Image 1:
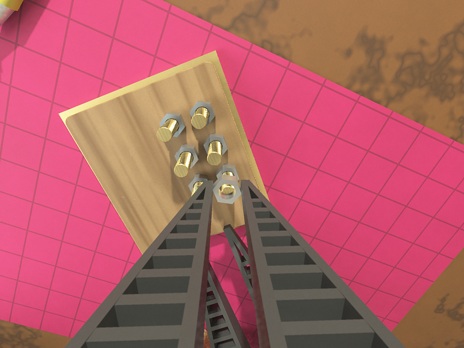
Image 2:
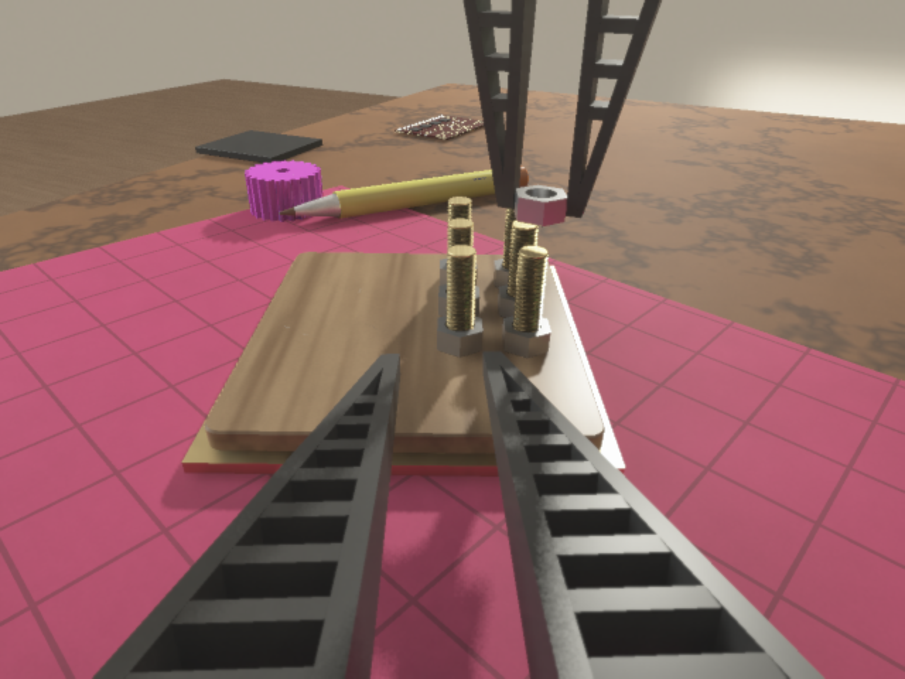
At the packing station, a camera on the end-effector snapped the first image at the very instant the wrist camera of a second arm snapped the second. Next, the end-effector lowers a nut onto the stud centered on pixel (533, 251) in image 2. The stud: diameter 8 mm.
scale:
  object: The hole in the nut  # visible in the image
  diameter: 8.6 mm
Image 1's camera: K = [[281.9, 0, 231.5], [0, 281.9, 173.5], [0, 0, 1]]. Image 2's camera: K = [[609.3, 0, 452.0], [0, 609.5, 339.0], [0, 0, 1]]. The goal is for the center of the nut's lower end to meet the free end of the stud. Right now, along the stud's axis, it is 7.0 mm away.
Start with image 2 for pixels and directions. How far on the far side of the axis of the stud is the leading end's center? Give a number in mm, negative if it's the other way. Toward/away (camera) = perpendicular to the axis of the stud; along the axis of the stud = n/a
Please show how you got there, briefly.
Image 2: leading end at (538, 217), stud at (533, 251)
Image 1: leading end at (226, 186), stud at (228, 192)
Let g be the gap along the axis, d the offset away from image 2's camera, and s the offset to the right in image 2
s ≈ 0.6 mm
In image 2 it looks 9.1 mm out along the axis: 0.93 g + 0.38 d = 9.1
In image 1 it looks -3.5 mm out along the axis: 0.43 g - 0.89 d - 0.16 s = -3.5
Solving: g = 6.9 mm, d = 7.1 mm
Answer: +7.1
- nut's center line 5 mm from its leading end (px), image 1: (227, 190)
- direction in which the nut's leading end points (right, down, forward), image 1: [-0.02, -0.37, 0.93]
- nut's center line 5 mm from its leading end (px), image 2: (540, 199)
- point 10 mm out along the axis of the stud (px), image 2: (536, 215)
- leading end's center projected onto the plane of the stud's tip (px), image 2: (536, 241)
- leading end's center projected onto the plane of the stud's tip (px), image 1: (226, 181)
